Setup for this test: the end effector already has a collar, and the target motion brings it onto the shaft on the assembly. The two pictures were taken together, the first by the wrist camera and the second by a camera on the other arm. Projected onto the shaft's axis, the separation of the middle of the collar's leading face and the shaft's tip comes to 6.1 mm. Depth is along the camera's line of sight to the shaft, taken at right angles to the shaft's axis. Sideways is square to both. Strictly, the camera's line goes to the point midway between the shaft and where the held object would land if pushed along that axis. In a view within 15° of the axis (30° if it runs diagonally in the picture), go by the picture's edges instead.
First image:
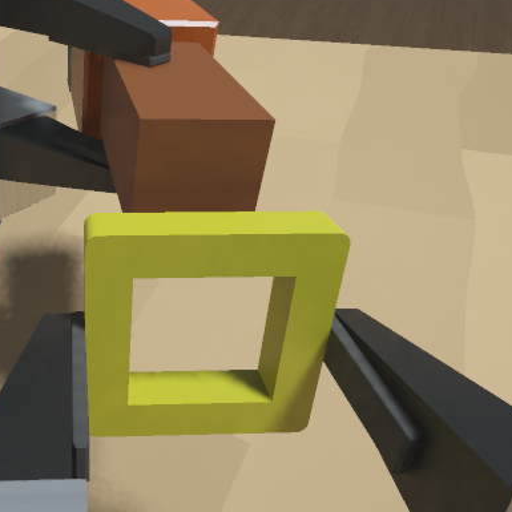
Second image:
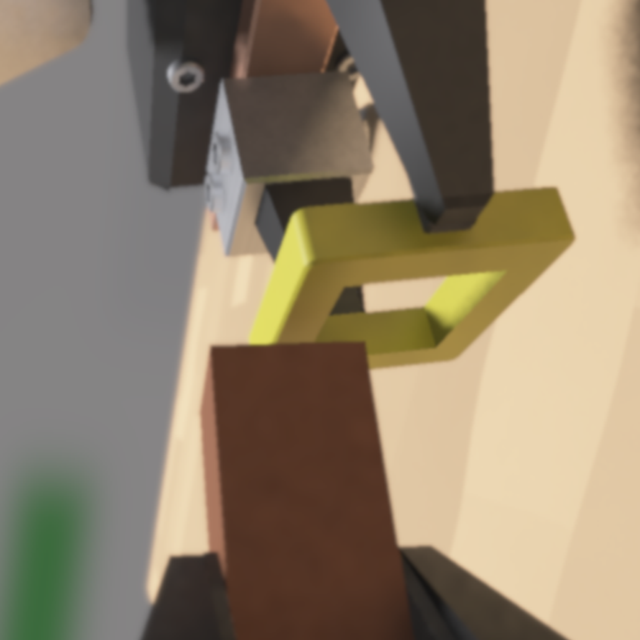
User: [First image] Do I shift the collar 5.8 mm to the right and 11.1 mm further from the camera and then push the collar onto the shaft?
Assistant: No. That move goes the wrong way. Tilt the collar's rear end 7 degrees further from the camera, pivoting on its leading end. Shift the collar 5.8 mm to the right and 11.1 mm nearer to the camera. Then guide it straight on.
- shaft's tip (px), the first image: (198, 182)
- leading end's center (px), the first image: (196, 314)
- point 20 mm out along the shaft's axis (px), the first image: (265, 303)
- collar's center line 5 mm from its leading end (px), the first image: (206, 342)
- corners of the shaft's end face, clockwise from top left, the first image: (140, 118), (275, 120), (249, 236), (129, 238)
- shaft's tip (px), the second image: (274, 379)
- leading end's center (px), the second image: (395, 321)
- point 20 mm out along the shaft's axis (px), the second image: (256, 210)
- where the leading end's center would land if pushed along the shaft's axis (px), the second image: (405, 376)
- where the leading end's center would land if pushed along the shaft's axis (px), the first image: (183, 280)
